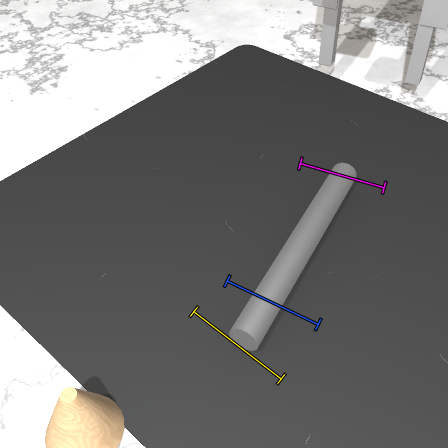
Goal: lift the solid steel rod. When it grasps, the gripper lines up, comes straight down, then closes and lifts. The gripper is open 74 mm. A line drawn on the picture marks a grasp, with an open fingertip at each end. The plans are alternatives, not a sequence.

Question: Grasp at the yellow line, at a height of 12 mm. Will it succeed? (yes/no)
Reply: no

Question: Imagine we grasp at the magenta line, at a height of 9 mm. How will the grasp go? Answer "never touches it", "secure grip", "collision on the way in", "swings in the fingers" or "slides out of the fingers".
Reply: swings in the fingers
